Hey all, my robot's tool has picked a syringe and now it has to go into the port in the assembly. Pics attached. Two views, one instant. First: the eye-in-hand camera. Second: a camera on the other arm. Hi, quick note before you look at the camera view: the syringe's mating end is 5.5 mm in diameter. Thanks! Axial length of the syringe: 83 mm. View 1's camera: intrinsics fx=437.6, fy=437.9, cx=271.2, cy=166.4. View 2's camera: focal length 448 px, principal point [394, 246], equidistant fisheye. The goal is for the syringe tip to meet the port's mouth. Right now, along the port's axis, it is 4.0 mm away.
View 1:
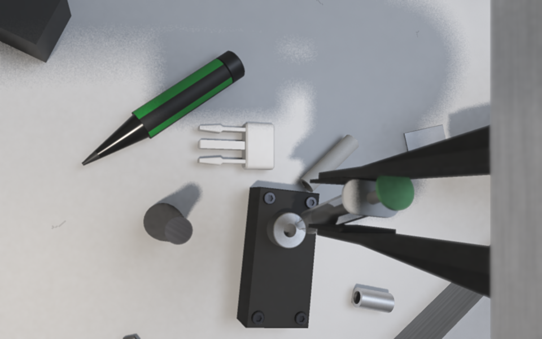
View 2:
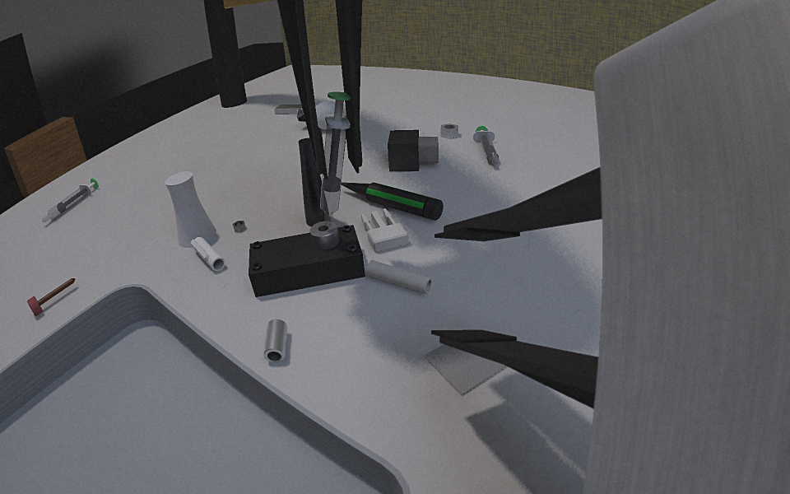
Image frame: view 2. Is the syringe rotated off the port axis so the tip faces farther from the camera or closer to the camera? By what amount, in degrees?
1.5 degrees closer

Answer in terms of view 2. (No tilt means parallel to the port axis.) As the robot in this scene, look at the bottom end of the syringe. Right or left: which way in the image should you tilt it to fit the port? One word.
right

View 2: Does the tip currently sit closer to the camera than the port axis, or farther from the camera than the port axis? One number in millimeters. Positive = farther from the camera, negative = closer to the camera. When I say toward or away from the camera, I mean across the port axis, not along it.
-3.6

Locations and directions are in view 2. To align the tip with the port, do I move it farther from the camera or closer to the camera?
farther

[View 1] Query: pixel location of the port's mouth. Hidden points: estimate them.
[290, 230]

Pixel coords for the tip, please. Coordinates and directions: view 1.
[300, 225]

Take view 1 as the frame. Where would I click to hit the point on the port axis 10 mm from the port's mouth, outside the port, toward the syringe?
[297, 232]

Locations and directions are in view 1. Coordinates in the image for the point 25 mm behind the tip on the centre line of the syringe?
[321, 217]

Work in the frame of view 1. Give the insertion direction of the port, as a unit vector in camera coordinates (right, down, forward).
[-0.33, 0.06, 0.94]

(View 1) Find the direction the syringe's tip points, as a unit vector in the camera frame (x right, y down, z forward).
[-0.32, 0.27, 0.91]

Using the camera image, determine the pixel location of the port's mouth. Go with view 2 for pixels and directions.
[323, 228]

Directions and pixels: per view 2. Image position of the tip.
[327, 225]

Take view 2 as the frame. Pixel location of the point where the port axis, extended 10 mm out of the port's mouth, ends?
[321, 214]

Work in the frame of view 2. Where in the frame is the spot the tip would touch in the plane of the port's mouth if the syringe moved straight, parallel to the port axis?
[328, 230]

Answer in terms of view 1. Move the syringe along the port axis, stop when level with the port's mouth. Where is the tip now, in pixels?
[297, 225]
